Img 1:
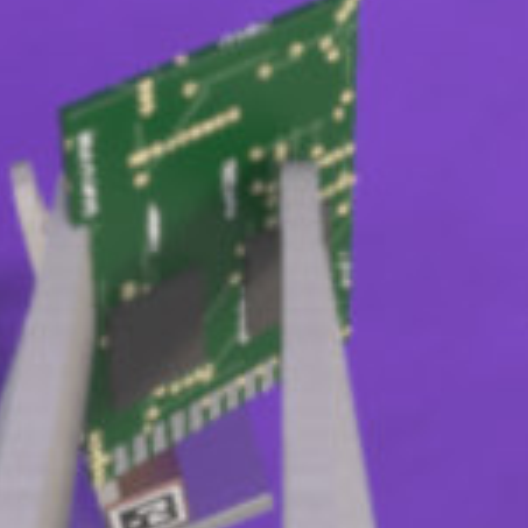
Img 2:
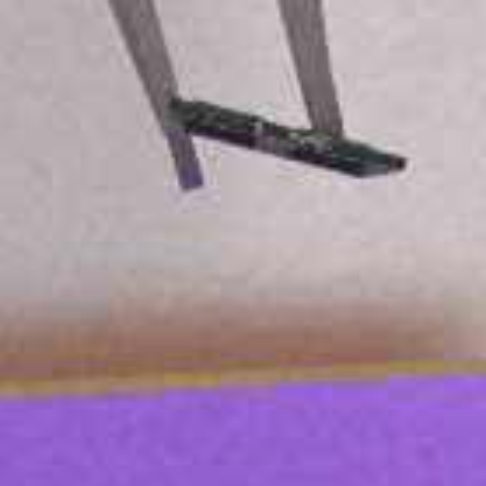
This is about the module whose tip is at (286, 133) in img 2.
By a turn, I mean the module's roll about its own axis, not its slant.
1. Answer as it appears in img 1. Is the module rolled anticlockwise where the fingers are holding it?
Yes
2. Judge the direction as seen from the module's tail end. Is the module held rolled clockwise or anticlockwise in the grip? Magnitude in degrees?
31.8 degrees anticlockwise
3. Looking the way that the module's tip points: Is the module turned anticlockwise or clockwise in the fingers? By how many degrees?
31.8 degrees anticlockwise
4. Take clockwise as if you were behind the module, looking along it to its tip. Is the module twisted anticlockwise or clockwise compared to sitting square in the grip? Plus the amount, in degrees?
31.8 degrees anticlockwise
